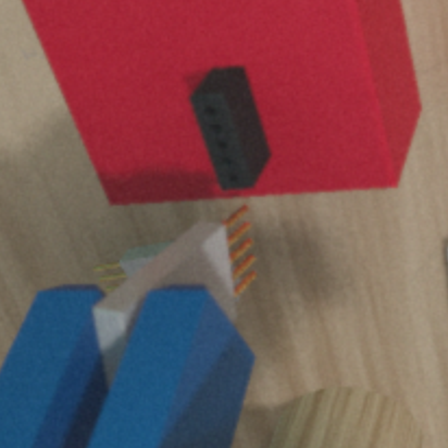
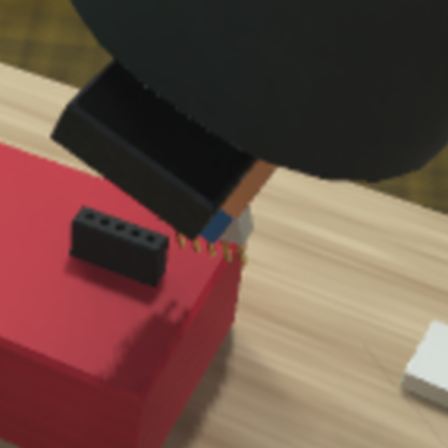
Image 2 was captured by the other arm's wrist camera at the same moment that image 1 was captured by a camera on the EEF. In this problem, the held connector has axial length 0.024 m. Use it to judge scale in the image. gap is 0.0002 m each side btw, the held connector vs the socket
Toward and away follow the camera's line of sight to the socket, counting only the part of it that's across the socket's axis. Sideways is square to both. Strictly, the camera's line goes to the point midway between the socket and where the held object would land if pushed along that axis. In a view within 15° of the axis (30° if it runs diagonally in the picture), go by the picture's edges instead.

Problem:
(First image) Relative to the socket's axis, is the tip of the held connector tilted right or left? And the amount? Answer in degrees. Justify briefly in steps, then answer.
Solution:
Tip at (249,241)
20 mm back along its center line: (144,340)
If it were straight, that would be at (185,365)
The difference has a component of 49.1 px left
At about 9.32 px/mm, that's 49.1 / 9.32 = 5.3 mm
Its back end leans asin(5.3 / 20) = 15° that way, so its tip points right
Final answer: right, 15°

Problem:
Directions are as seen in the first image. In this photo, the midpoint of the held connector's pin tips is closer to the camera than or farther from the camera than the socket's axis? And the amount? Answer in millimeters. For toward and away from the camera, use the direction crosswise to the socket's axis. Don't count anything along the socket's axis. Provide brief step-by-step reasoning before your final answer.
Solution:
The first image: tip at (249,241), socket at (220,145)
The second image: tip at (212,254), socket at (120,227)
Let g be the gap along the axis, d the offset away from the first image's camera, and s the offset to the right in the first image
s ≈ 9.2 mm
In the first image it looks 9.0 mm out along the axis: 0.67 g + 0.74 d - 0.05 s = 9.0
In the second image it looks -2.7 mm out along the axis: 0.74 g - 0.57 d + 0.34 s = -2.7
Solving: g = 1.2 mm, d = 11.7 mm
Final answer: farther, 11.7 mm
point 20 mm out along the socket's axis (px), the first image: (146,258)
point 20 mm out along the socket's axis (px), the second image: (128,125)
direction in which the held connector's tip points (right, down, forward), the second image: [0.29, 0.72, 0.63]
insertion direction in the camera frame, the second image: [0.04, 0.80, 0.60]
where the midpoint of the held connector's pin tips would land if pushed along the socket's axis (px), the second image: (211,260)
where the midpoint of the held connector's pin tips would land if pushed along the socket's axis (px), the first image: (252,235)

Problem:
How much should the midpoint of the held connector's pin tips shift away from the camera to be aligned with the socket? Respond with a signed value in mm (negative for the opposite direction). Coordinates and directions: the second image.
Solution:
4.7
